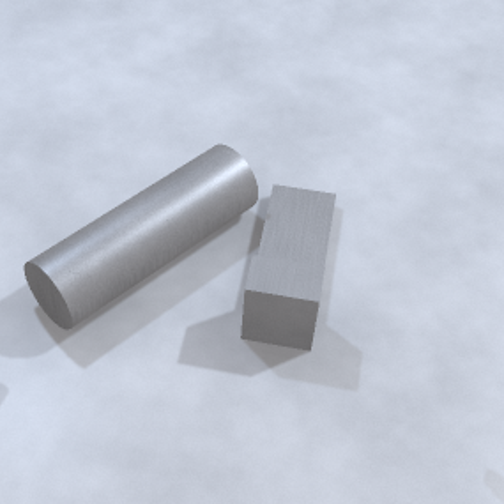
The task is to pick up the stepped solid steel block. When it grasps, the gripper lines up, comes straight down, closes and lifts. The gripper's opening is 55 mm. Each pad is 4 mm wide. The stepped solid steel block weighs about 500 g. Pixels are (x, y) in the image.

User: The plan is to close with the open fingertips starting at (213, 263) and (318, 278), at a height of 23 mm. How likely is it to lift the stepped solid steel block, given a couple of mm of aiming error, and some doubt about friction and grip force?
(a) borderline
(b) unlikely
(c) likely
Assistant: b
